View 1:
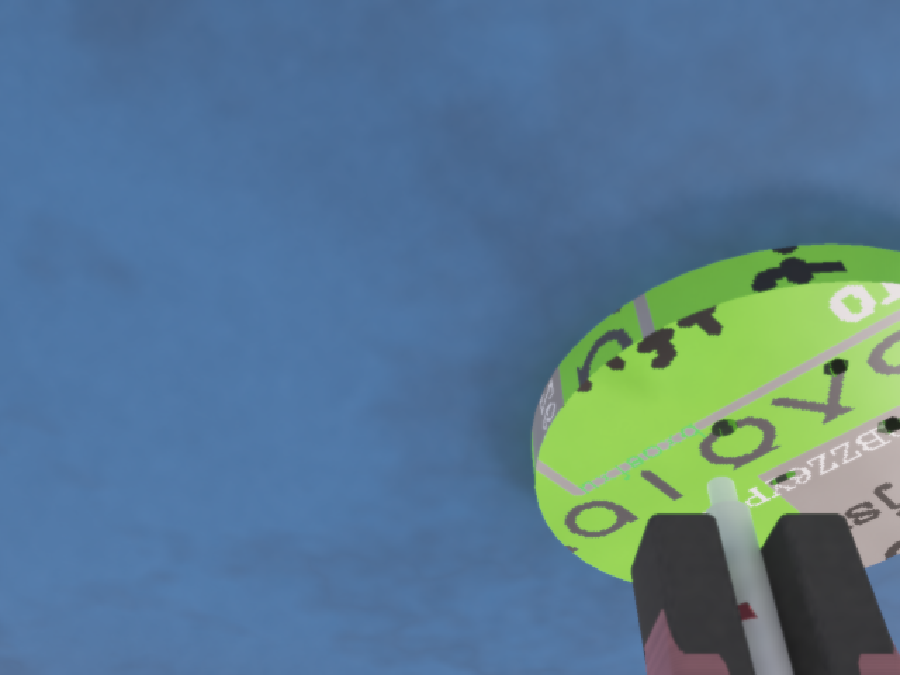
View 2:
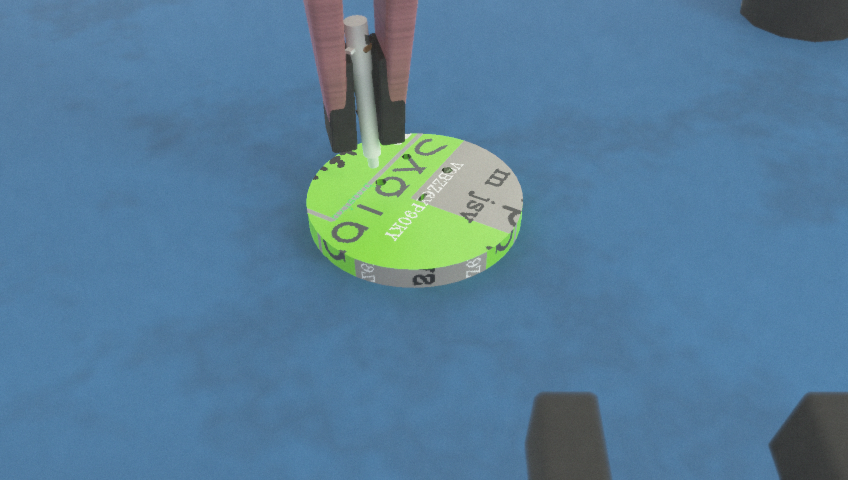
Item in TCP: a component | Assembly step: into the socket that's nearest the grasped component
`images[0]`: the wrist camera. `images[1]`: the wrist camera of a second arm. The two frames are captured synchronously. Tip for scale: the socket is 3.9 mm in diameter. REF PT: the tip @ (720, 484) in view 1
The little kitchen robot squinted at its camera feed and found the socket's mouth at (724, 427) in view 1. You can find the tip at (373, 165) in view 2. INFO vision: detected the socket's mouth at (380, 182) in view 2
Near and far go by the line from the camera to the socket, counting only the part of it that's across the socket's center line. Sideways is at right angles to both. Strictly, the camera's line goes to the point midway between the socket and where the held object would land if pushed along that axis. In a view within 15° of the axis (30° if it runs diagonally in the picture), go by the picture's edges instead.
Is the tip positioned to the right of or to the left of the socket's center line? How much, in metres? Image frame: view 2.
Left, 0.0021 m

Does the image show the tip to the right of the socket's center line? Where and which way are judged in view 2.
No

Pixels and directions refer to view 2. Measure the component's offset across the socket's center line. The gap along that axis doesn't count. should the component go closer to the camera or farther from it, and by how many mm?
farther from the camera, 2.2 mm

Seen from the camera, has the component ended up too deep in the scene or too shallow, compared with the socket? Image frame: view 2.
Too shallow

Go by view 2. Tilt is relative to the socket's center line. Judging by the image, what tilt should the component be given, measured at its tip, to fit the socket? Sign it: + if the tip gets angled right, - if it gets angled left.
-3.1°

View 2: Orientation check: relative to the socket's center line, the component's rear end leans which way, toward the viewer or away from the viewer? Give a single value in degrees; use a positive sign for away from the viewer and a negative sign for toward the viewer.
-0.6
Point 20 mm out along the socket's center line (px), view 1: (763, 544)
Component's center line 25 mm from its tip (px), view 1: (761, 655)
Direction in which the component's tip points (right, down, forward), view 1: [0.06, -0.68, 0.73]
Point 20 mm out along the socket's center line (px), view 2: (378, 133)
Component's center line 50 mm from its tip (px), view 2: (356, 27)
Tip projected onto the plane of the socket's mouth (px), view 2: (375, 186)
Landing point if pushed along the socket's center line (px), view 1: (705, 435)
